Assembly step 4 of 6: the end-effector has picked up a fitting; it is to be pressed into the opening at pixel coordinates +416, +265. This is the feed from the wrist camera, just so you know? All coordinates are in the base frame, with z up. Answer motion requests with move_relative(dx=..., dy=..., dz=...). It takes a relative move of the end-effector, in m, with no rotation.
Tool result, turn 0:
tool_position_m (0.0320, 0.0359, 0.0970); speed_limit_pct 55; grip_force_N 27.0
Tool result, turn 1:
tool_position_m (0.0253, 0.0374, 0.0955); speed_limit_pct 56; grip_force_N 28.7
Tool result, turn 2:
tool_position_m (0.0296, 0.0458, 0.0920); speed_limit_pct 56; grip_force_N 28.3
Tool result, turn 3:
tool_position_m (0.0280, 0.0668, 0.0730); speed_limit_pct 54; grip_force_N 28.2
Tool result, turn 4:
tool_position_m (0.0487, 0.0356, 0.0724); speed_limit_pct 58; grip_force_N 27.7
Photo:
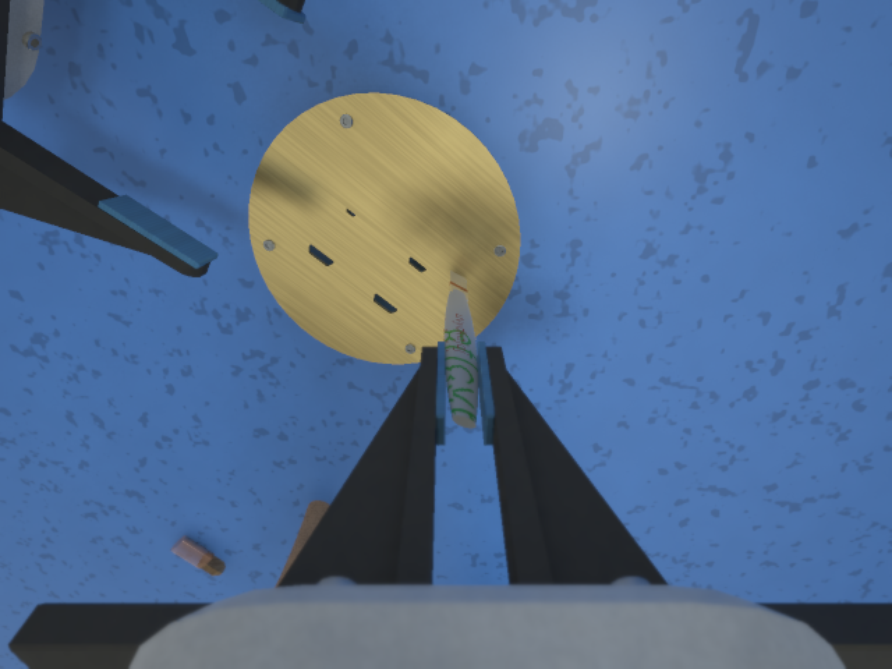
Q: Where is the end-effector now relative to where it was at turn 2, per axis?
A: (0.0191, -0.0102, -0.0196)
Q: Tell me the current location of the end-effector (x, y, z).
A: (0.0487, 0.0356, 0.0724)
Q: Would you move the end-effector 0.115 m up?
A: move_relative(dx=0.0000, dy=0.0000, dz=0.1150)
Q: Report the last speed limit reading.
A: 58%
